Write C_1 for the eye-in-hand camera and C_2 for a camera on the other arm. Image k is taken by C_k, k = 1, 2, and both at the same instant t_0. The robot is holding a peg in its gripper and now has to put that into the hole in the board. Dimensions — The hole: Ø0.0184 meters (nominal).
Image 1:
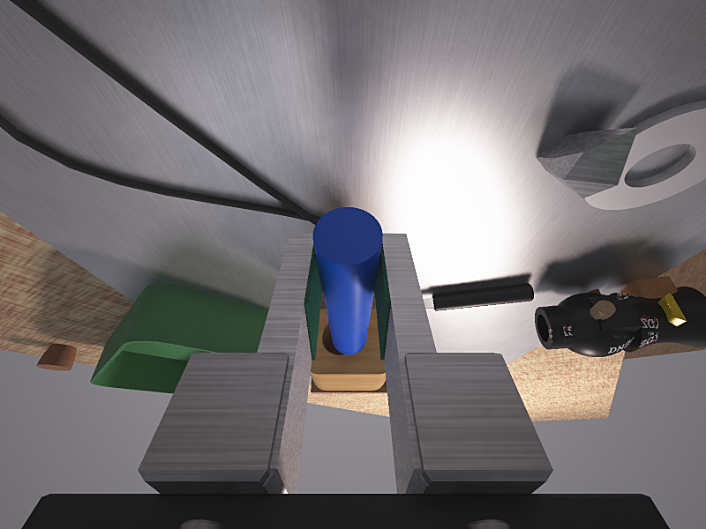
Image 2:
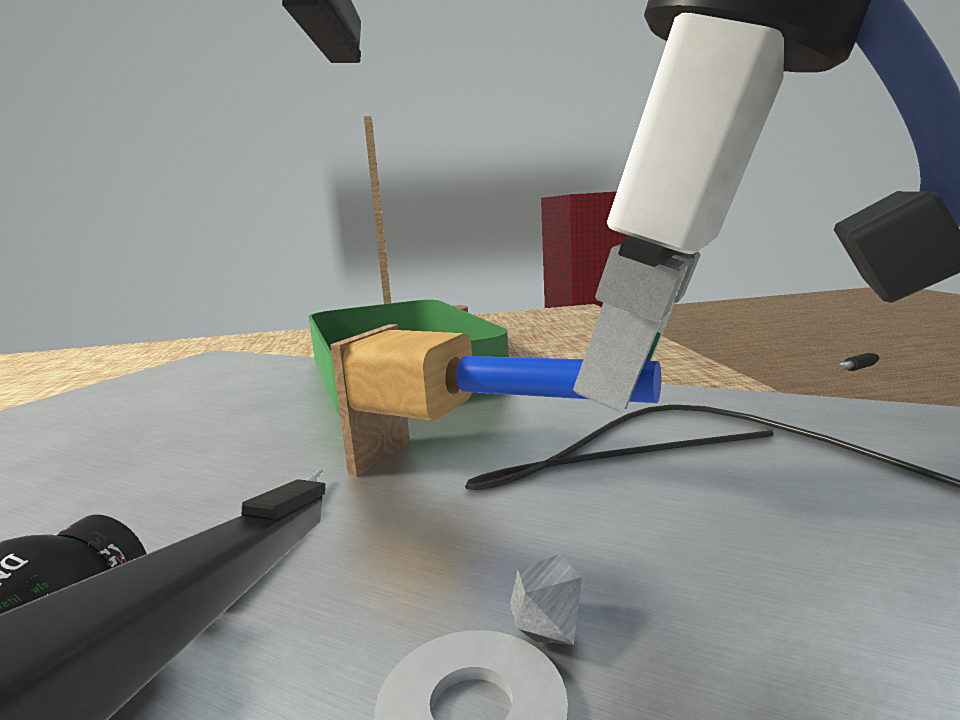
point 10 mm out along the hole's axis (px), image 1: x=339, y=330

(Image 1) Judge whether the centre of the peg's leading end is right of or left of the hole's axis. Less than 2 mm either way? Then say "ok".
right
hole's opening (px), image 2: x=455, y=375
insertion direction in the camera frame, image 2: [-0.89, -0.06, 0.45]

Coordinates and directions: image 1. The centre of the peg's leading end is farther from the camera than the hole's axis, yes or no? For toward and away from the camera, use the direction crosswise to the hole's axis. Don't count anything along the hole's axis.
no

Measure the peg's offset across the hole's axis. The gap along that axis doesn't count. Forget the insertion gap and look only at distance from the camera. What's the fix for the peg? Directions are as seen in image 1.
Move it away from the camera.

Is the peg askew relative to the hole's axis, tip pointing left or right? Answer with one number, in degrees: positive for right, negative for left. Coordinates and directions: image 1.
0
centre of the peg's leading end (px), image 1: x=349, y=337
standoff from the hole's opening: 0.86 cm

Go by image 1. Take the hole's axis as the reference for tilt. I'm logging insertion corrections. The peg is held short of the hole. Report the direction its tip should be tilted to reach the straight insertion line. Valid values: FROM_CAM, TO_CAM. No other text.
TO_CAM
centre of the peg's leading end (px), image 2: x=465, y=373
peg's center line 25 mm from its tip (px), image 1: x=348, y=320
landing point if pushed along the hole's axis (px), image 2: x=450, y=372
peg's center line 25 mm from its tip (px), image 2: x=513, y=376
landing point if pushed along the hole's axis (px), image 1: x=349, y=342
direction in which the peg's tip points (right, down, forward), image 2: [-0.89, -0.03, 0.46]
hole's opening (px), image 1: x=339, y=336
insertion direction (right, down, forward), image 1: [0.00, 0.51, 0.86]

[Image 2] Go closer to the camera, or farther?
Farther.

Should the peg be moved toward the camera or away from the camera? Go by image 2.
away from the camera
